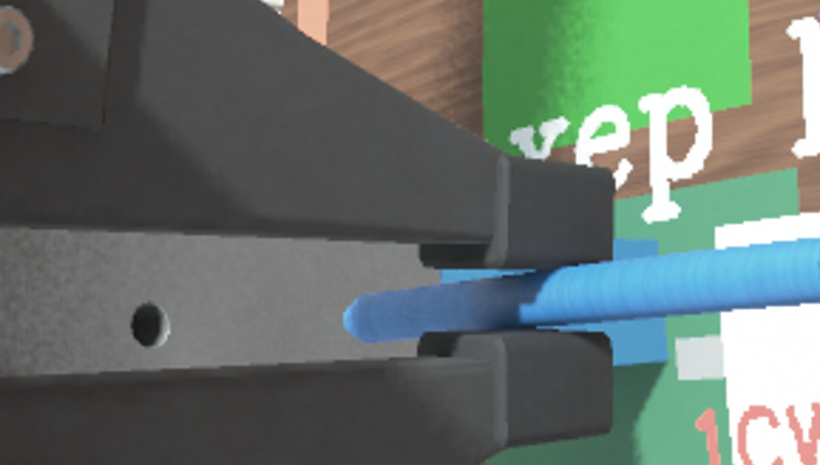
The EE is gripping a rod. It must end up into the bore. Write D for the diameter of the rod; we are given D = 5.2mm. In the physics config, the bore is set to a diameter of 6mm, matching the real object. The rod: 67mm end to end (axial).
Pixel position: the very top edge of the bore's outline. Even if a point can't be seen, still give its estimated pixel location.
[146, 304]
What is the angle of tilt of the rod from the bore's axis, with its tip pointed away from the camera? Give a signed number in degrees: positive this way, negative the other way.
-1
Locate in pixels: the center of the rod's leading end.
[353, 320]
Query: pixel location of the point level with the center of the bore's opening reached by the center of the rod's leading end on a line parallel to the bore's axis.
[169, 357]
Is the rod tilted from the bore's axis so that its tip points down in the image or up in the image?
up
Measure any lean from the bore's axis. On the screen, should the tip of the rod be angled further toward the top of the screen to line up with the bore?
No
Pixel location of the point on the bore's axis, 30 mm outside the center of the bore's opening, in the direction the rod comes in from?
[236, 302]
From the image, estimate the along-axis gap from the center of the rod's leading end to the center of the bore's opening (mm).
54.1 mm
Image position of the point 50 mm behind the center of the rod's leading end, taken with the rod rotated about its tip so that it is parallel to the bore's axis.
[667, 262]
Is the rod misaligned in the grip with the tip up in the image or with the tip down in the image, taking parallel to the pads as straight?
down
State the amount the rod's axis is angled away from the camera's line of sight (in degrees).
34°
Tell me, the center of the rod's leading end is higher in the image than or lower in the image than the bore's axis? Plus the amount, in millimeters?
lower, 5.0 mm
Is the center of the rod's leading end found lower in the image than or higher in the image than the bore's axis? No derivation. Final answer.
lower
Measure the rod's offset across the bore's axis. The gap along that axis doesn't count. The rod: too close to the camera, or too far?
Too far
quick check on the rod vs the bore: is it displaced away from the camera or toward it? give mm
away from the camera, 2.2 mm
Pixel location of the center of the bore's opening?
[150, 325]
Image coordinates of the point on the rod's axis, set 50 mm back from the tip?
[677, 284]
